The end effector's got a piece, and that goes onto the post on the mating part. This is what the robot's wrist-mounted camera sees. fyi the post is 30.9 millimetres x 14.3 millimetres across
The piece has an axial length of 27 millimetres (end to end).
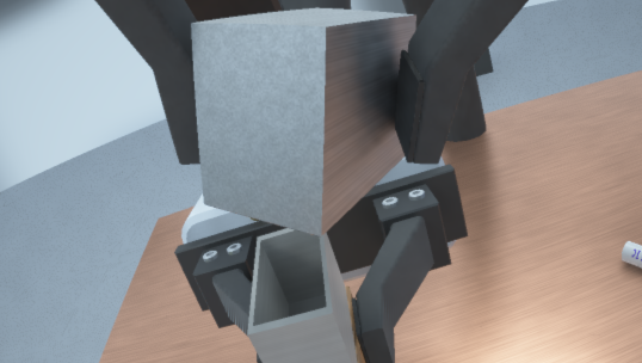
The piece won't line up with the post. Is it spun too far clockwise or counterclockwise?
It's spun 30.3° too far clockwise.
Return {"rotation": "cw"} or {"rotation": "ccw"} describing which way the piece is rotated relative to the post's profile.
{"rotation": "cw"}
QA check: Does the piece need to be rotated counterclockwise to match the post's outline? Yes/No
Yes
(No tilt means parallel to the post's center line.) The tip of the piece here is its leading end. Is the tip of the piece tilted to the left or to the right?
The tip is tilted to the left.
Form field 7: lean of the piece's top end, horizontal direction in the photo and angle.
Right, 18.4°
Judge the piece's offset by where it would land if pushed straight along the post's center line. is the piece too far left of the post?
no
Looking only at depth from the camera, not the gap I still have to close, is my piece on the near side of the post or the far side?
It's on the far side.
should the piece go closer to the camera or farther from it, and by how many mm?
closer to the camera, 1.0 mm
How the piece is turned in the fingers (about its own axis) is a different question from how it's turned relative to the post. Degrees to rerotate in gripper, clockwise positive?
-30.3°
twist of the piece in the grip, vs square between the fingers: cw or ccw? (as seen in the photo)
cw
